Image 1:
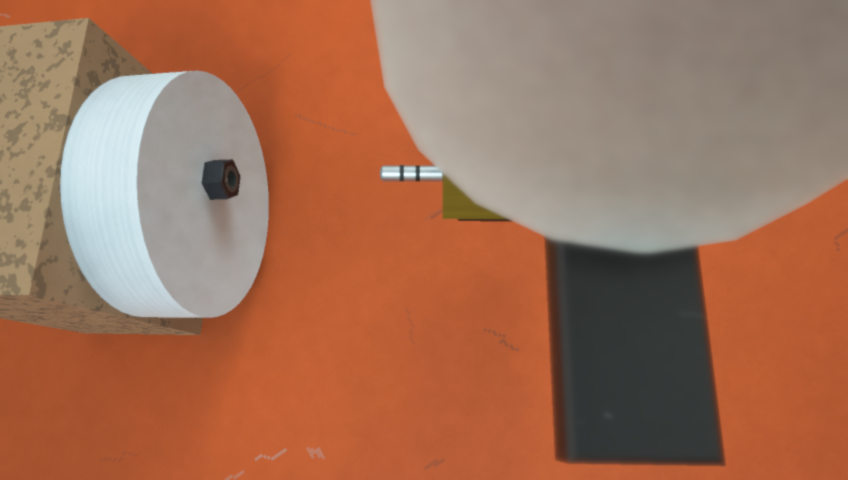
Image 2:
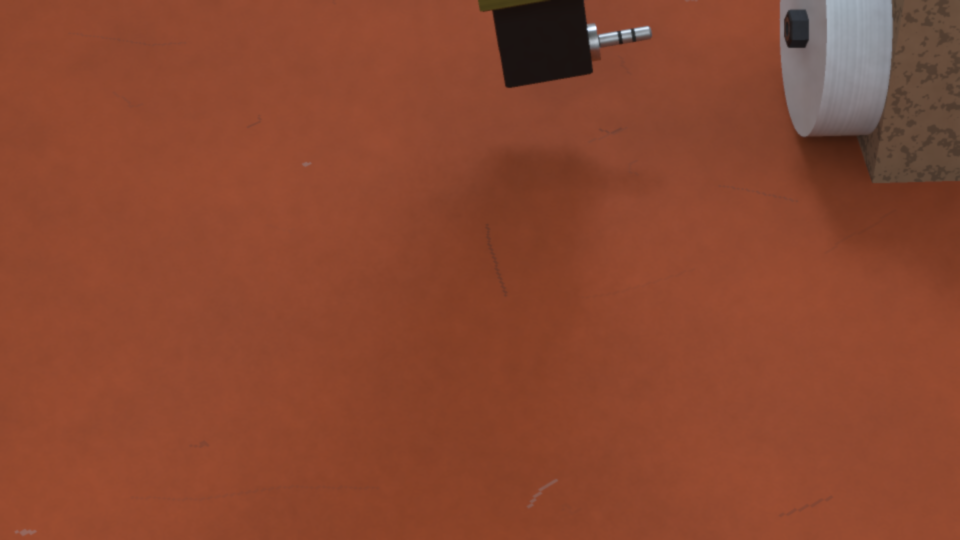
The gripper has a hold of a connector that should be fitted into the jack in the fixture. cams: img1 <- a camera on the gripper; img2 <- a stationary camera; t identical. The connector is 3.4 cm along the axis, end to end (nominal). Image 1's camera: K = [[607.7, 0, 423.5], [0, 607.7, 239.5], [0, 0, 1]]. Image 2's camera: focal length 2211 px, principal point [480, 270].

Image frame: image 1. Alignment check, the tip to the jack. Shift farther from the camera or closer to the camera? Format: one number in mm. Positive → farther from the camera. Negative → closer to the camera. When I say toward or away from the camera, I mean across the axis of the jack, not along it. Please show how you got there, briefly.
Image 1: tip at [380, 173], jack at [231, 179]
Image 2: tip at [651, 32], jack at [787, 29]
Let g be the gap along the axis, d the offset away from image 1's camera, and s the offset downward in image 1
s ≈ 0.0 mm
In image 1 it looks 31.3 mm out along the axis: 0.88 g + 0.47 d = 31.3
In image 2 it looks 0.0 mm across the axis (down is positive): 0.98 d - 0.22 s = 0.0
Solving: g = 35.6 mm, d = 0.0 mm
So: 0.0

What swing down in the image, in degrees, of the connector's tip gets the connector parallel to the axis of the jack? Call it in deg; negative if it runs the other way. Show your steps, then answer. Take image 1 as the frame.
Tip at [380, 173]
10 mm back along its center line: [426, 173]
If it were straight, that would be at [425, 171]
The difference has a component of 1.8 px down in the image
At about 4.61 px/mm, that's 1.8 / 4.61 = 0.4 mm
Its tail end leans asin(0.4 / 10) = 2° that way, so its tip points up in the image
So: 2

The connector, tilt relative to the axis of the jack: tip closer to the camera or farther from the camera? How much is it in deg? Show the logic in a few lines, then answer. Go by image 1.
If it were straight, the connector would be seen about 75° from end-on
It's seen about 84° from end-on
Its tail end leans 84 - 75 = 9° farther from the camera, so its tip points closer to the camera
So: Closer, 9 deg
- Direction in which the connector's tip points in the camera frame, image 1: [-1.00, -0.01, 0.03]
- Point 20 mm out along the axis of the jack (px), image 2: [710, 30]
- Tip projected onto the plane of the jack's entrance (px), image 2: [787, 28]
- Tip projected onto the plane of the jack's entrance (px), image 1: [231, 178]

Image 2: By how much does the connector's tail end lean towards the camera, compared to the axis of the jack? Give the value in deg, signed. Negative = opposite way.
-4

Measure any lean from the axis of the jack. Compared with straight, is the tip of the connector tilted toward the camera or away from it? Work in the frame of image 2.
The tip is tilted 4° toward the camera.
